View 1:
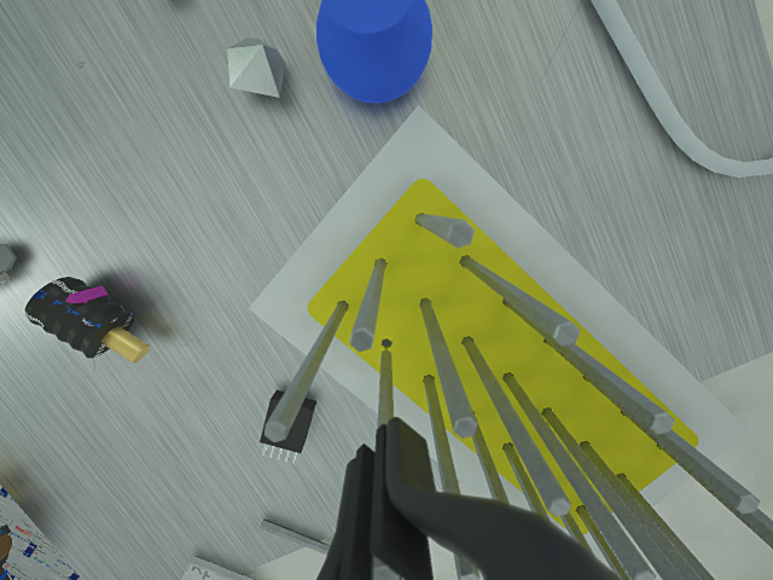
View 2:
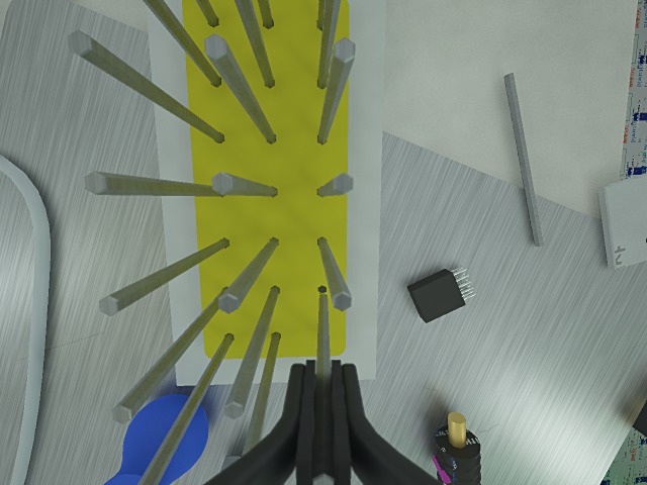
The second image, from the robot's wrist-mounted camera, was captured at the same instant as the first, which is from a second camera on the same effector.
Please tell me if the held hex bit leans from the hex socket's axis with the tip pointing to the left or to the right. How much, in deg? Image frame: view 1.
left, 1°
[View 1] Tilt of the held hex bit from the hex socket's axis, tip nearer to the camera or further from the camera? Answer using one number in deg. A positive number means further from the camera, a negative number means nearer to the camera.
3
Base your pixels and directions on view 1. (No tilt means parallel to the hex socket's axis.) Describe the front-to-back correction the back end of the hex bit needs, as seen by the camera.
Leaning away from the camera
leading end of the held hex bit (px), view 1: (386, 354)
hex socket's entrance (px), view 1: (386, 343)
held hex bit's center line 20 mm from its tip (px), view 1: (385, 377)
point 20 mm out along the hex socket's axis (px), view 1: (385, 365)
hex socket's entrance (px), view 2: (322, 289)
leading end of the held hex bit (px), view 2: (323, 297)
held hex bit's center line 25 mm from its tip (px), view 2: (323, 322)
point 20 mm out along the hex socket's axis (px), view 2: (324, 305)
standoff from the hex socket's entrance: 11 mm
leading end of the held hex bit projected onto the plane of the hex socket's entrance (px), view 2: (322, 289)
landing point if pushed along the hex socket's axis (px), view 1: (386, 343)
